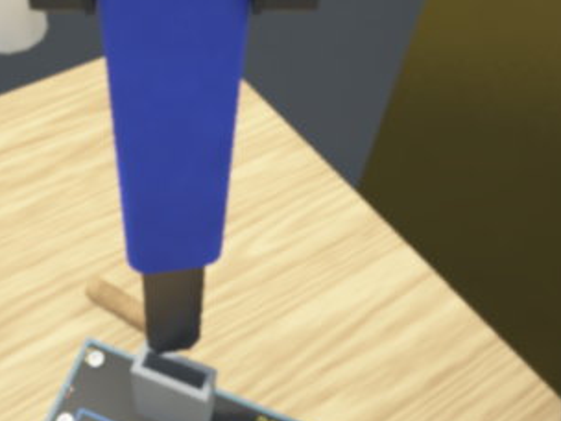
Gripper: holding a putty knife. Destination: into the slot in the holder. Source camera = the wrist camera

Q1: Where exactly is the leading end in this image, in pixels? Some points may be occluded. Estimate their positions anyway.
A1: (173, 351)

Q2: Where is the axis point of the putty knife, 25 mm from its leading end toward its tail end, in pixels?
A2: (173, 314)

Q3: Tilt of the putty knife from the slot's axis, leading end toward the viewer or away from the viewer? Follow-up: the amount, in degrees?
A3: 0°

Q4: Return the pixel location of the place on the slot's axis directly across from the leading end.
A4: (174, 365)

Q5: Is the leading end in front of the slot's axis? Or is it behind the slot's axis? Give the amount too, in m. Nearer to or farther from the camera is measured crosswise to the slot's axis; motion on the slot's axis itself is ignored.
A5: 0.0043 m behind

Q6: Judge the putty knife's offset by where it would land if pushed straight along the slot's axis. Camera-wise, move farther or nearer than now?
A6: Nearer

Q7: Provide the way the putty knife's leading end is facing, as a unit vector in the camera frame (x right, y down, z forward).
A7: [0.00, 0.69, 0.72]

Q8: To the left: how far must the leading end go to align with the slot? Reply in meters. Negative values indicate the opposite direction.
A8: -0.0003

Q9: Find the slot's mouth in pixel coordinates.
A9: (174, 369)

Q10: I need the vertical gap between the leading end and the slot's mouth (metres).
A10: 0.0034

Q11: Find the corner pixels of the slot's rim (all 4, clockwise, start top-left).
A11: (148, 349), (207, 373), (201, 390), (141, 366)

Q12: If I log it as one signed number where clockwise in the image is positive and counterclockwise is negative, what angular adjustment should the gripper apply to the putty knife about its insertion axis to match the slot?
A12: 30°

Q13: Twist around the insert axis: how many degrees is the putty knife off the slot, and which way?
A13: 30°, counterclockwise

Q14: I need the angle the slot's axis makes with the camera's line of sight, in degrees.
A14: 21

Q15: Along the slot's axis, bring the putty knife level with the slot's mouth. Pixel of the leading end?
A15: (173, 355)
